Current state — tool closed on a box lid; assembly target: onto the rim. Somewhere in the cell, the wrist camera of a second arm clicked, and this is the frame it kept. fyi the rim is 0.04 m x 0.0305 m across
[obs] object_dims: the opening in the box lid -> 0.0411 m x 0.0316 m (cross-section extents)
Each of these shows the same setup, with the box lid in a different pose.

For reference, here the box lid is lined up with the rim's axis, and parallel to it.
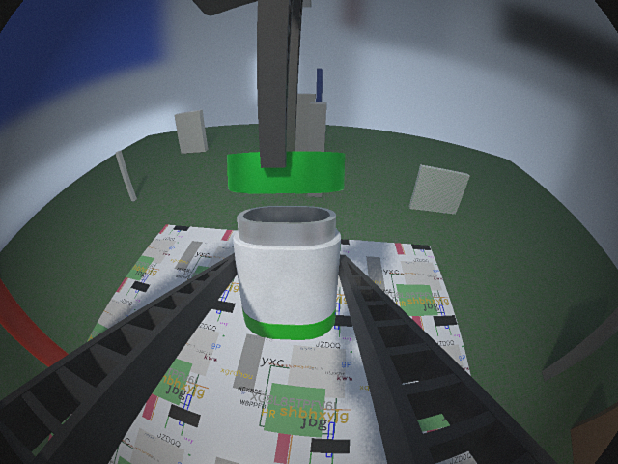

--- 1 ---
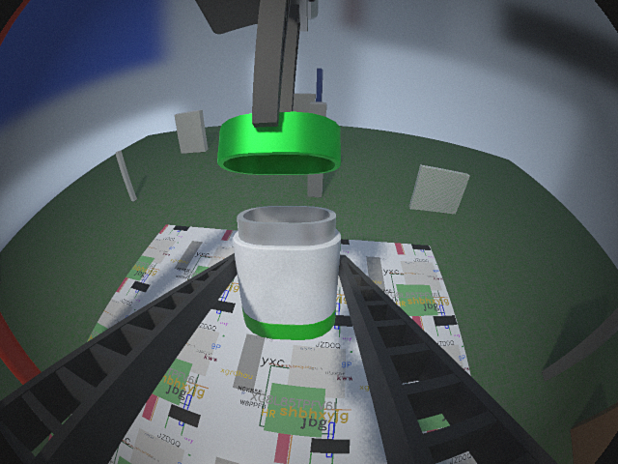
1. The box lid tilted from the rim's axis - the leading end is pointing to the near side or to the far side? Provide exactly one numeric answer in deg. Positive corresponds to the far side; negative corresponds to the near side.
-15
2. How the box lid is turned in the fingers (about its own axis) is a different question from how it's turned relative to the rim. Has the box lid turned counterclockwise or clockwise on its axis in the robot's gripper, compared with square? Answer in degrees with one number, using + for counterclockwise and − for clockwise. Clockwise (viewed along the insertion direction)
2
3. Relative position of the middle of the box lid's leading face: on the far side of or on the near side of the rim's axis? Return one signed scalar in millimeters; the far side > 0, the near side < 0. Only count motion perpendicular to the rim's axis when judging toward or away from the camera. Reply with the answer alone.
-4.6

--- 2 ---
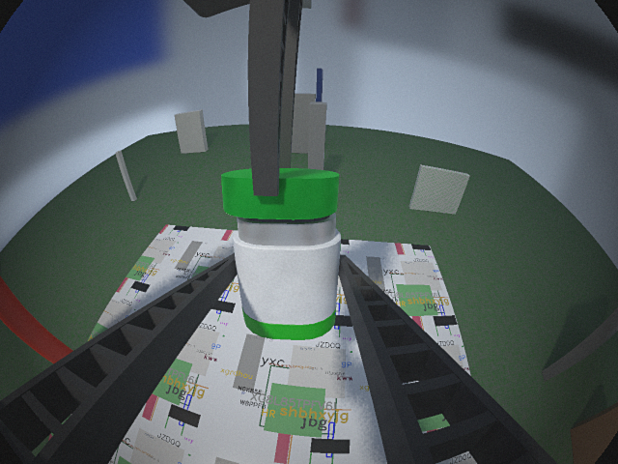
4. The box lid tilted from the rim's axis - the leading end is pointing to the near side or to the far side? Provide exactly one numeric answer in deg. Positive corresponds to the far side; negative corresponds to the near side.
3
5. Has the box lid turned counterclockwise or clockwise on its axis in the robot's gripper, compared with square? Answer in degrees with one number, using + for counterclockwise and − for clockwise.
0
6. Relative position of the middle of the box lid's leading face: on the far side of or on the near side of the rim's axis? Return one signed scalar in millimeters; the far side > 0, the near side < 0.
-0.2

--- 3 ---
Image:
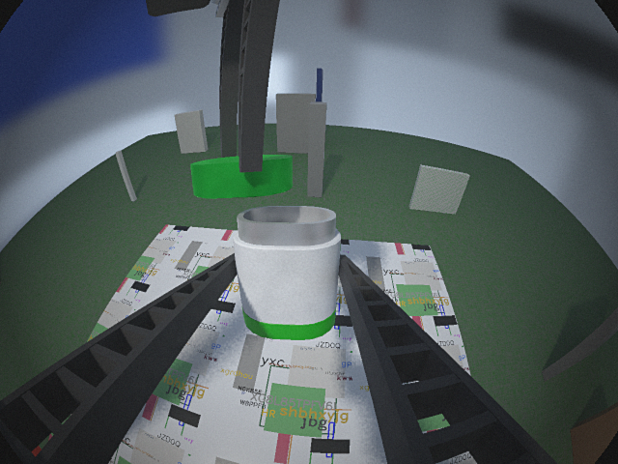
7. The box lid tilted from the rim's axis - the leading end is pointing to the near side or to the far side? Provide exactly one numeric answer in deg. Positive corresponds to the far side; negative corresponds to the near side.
5
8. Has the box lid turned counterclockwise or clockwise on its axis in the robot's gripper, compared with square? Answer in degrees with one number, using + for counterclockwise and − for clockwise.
-30
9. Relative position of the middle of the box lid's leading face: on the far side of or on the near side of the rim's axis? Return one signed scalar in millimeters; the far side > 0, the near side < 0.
14.2

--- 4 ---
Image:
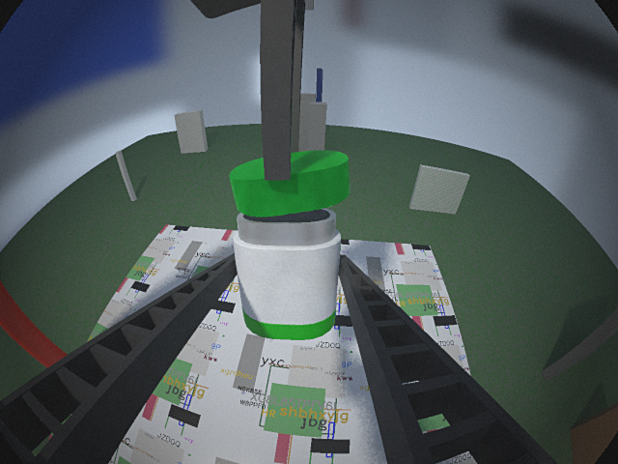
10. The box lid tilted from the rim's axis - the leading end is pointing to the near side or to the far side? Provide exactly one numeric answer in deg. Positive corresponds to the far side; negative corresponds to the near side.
12
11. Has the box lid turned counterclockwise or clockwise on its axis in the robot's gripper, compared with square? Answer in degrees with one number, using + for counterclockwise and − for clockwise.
6
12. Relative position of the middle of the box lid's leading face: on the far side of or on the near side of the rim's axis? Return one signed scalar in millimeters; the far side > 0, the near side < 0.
0.6

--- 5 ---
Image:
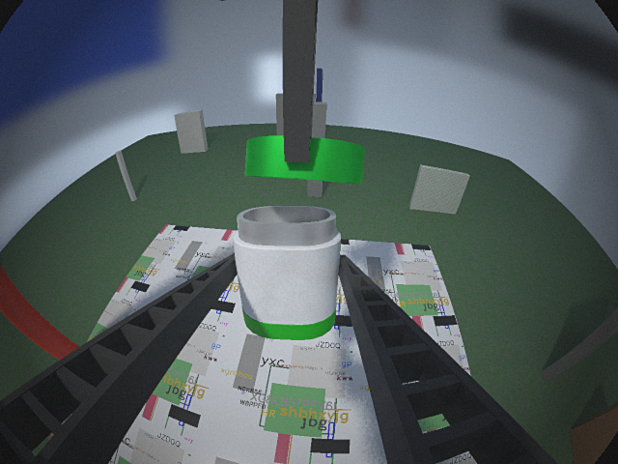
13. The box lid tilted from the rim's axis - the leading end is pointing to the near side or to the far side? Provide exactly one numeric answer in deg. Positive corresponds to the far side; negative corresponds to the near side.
-5
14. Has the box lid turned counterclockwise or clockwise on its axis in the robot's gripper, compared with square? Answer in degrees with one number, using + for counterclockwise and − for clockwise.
0
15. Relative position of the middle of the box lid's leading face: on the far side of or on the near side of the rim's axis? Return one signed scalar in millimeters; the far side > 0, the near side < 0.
-0.8
